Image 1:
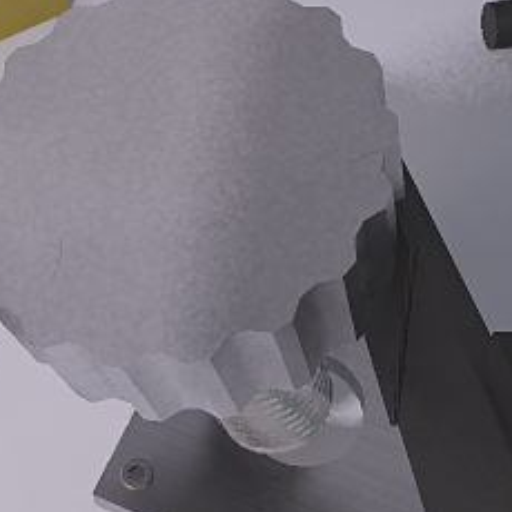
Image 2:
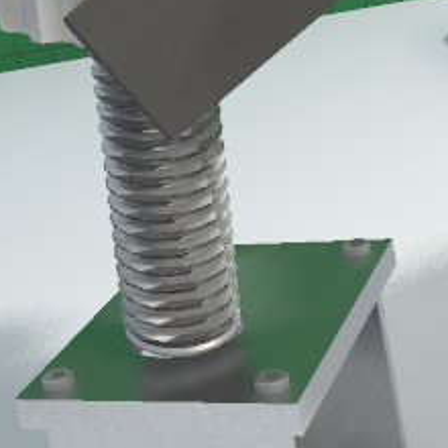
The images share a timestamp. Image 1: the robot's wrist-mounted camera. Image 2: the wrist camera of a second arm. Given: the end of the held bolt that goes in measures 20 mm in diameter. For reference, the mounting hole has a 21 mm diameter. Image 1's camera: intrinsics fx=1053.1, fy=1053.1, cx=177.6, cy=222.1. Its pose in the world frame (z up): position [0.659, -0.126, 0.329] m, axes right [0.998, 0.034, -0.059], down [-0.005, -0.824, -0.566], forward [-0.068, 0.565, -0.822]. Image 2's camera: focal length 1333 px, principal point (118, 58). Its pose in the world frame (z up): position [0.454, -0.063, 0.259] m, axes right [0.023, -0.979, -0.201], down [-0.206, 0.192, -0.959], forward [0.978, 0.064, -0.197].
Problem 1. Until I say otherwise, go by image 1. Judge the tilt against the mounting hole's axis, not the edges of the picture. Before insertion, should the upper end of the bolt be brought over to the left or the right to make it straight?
right
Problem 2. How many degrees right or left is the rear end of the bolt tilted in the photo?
9° left.
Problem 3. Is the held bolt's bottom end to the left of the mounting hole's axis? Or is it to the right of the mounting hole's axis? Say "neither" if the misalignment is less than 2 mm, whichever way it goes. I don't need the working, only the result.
Left
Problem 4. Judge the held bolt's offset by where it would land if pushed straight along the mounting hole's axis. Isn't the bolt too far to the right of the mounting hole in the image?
No
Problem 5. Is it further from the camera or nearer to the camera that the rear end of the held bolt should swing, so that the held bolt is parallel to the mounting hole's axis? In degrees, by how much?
6° further
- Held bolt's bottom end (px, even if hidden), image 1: (273, 397)
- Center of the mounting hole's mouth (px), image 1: (302, 406)
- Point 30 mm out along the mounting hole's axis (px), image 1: (310, 317)
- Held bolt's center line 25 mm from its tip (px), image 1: (247, 338)
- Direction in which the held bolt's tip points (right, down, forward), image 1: [0.23, 0.48, 0.85]
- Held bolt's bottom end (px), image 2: (182, 325)
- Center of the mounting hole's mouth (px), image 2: (186, 329)
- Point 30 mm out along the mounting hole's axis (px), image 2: (151, 163)
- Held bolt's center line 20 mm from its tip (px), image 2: (171, 220)
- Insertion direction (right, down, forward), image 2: [0.20, 0.96, 0.20]
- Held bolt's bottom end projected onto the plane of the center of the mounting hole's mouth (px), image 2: (185, 340)
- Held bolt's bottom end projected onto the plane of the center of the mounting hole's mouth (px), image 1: (273, 404)
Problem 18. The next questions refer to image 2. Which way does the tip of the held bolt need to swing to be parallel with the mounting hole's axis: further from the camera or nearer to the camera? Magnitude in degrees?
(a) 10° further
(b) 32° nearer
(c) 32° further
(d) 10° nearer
d
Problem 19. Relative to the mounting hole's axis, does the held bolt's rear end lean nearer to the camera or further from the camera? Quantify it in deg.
10° nearer
